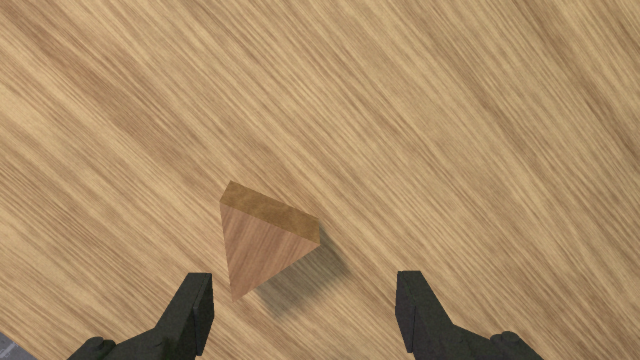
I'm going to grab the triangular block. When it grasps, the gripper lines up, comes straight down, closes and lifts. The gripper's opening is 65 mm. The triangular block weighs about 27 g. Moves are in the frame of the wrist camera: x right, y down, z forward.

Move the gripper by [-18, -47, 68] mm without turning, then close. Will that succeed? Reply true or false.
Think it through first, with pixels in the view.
Open fingertips: [208, 166] and [338, 166]
Their height above the table: 19 mm
Way in: clear.
Between the pads: nothing. They close 4 mm to the side of it.
Answer: false
